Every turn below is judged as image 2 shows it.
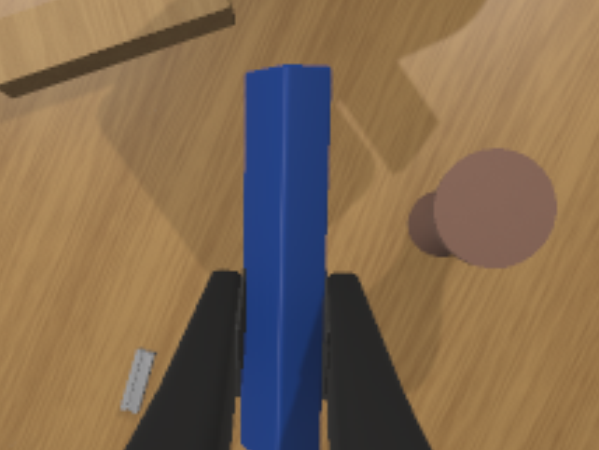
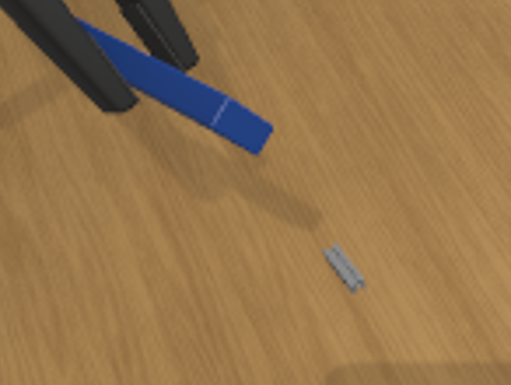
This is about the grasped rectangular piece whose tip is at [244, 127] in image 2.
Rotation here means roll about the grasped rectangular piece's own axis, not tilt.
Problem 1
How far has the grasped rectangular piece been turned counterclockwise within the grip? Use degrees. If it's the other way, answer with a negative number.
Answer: +27
